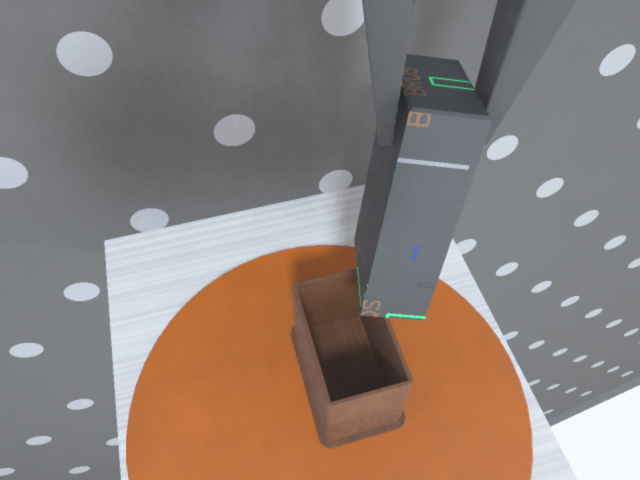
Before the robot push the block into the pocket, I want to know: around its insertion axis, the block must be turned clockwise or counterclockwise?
Counterclockwise
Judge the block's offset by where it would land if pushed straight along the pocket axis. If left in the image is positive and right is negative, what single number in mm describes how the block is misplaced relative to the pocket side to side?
-9 mm
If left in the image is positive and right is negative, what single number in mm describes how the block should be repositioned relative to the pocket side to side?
+9 mm
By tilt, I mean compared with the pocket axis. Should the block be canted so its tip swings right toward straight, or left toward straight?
Right
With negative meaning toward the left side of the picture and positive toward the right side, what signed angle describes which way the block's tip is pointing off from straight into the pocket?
-4°
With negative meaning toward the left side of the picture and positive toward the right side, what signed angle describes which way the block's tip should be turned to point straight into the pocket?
+4°
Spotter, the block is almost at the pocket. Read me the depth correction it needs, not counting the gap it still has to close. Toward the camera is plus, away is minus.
+11 mm
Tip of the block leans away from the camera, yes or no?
No
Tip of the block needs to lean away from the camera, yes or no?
Yes
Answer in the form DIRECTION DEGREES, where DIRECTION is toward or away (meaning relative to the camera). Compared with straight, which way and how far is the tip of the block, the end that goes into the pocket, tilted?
toward 18
